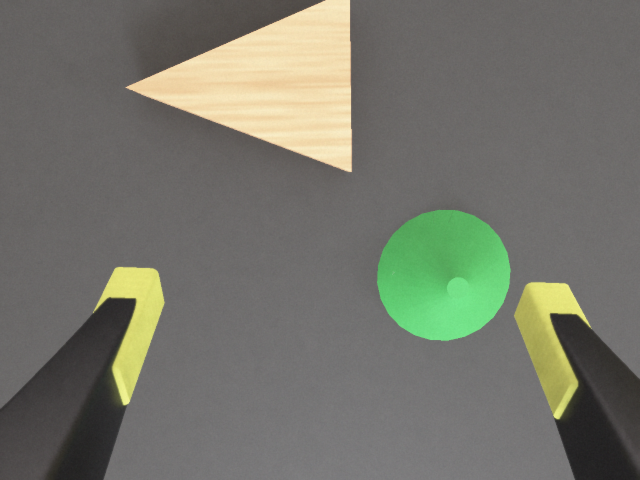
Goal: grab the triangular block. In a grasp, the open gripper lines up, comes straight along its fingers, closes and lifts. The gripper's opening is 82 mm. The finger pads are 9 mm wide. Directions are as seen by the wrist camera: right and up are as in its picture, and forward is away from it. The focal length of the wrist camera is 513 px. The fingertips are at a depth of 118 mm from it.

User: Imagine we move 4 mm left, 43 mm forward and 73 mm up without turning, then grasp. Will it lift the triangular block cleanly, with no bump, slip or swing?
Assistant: No.

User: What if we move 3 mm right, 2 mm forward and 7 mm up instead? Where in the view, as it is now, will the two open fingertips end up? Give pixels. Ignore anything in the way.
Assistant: (176, 254) and (526, 267)

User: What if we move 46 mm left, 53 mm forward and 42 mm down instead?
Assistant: (72, 400) and (319, 408)

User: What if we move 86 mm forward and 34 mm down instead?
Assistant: (229, 352) and (435, 359)

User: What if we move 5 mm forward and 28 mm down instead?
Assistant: (169, 402) and (510, 413)
